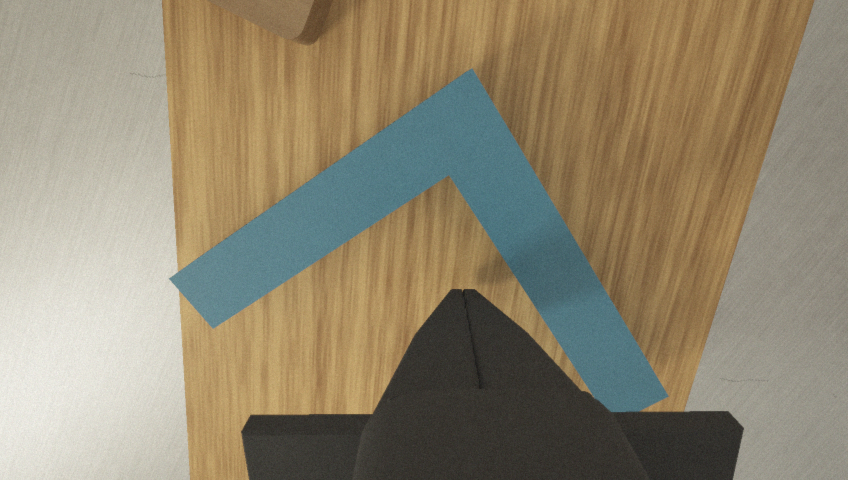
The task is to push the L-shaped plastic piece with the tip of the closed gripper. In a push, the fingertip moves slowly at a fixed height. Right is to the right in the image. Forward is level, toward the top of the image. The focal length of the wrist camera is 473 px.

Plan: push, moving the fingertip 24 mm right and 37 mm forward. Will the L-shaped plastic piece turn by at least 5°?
Yes.

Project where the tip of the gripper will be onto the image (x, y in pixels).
(536, 195)

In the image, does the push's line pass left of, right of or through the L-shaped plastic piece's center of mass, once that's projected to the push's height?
Right of it

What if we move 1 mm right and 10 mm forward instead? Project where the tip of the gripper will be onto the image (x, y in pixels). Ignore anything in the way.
(467, 270)
